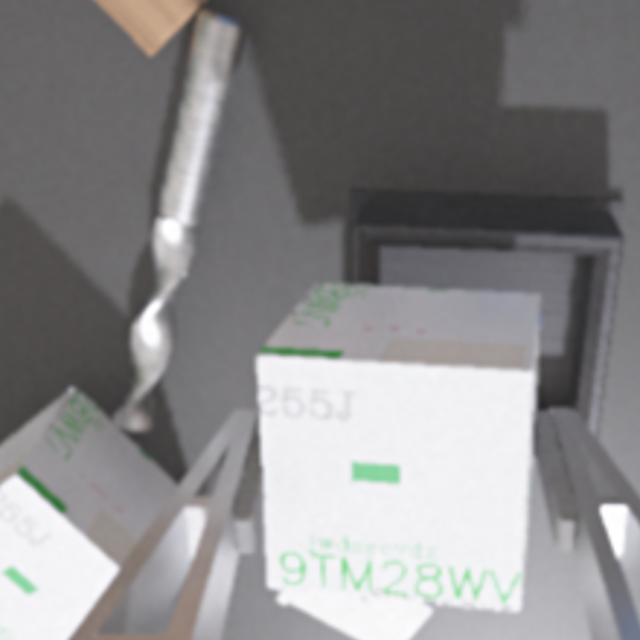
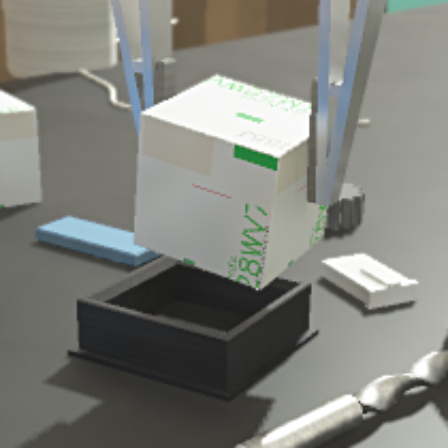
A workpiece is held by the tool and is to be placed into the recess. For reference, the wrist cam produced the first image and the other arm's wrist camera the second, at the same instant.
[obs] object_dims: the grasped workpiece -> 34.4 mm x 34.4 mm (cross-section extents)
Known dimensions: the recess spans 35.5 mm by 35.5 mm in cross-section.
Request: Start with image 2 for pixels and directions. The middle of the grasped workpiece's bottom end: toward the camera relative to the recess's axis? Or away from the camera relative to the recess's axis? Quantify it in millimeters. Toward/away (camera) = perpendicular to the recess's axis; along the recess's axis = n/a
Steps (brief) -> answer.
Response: Image 2: leading end at (231, 241), recess at (197, 290)
Image 1: leading end at (425, 392), recess at (480, 353)
Let g be the gap along the axis, d the offset away from image 2's camera, and s the offset to the right in image 2
s ≈ 8.2 mm
In image 2 it looks 12.2 mm out along the axis: 0.93 g + 0.37 d - 0.01 s = 12.2
In image 1 it looks 5.2 mm out along the axis: 0.43 g + 0.84 d + 0.33 s = 5.2
Solving: g = 15.1 mm, d = -4.8 mm
So: Toward, 4.8 mm
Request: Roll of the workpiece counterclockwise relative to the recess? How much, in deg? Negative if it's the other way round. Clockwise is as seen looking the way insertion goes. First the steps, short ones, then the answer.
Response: Across its leading end, its midline runs from (171, 219) to (293, 262)
Matched to the recess, that would run from (172, 219) to (292, 263)
So it's rolled about 2° counterclockwise
So: 2
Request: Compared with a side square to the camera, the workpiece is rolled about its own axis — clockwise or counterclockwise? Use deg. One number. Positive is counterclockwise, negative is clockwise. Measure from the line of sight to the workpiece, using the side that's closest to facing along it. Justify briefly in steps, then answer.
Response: Across its leading end, its midline runs from (171, 219) to (293, 262)
Square to the camera, that would run from (161, 232) to (300, 249)
So it's rolled about 26° clockwise
So: -26
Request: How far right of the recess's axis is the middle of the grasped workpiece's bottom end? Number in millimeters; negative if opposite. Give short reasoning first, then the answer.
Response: Leading end at (231, 241), recess at (197, 290)
Gap along the axis ≈ 15.1 mm
Pushed straight in, it lands at (229, 298)
Its miss has a component of 32.4 px right
Scale that way ≈ 3.95 px/mm
Offset = 32.4 / 3.95 = 8.2 mm
So: 8.2
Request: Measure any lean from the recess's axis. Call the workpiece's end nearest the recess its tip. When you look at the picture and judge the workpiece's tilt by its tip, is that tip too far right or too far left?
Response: The tip is too far left.
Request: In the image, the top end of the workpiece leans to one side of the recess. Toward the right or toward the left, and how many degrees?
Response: Toward the right, 4°
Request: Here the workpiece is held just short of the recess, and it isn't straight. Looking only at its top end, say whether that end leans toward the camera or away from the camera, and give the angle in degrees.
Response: Toward the camera, 8°
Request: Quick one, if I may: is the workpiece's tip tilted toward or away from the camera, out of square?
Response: Away
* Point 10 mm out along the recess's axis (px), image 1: (483, 379)
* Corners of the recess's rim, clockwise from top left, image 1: (379, 250), (597, 259), (574, 447), (374, 439)
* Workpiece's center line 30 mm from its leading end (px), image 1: (394, 478)
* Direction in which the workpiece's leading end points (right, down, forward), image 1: [0.16, -0.35, 0.92]
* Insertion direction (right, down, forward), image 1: [0.03, -0.43, 0.90]
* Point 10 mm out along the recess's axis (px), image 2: (197, 253)
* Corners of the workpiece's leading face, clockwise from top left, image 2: (133, 244), (205, 197), (323, 237), (260, 290)
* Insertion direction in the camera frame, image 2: [-0.05, 0.88, 0.48]
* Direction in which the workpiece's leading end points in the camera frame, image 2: [-0.13, 0.80, 0.58]
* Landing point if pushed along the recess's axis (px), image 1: (425, 352)
